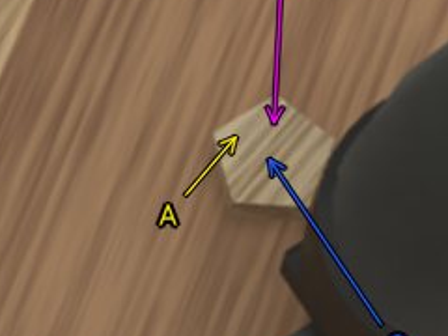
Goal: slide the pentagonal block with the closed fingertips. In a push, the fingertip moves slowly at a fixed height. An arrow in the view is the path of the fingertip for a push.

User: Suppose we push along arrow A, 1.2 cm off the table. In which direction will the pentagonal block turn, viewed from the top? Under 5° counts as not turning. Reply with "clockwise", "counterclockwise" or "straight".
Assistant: clockwise
